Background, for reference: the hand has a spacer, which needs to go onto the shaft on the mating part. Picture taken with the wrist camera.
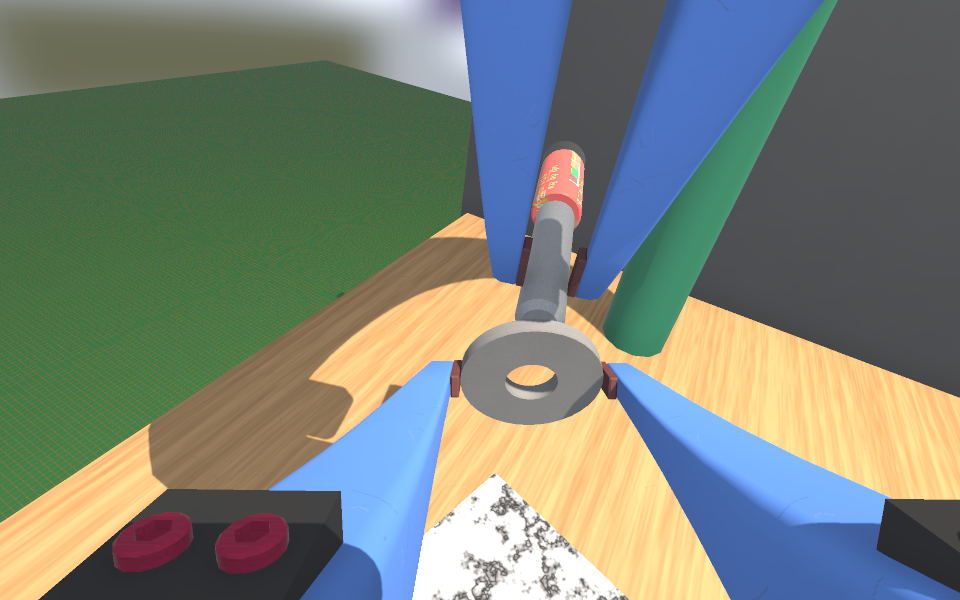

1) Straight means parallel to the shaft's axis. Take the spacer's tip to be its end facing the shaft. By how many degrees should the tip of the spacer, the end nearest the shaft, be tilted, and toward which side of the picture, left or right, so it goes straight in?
10° to the right

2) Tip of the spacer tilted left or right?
Left

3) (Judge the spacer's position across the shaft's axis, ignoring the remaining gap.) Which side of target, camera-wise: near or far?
Far.

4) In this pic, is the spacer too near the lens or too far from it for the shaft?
Too far
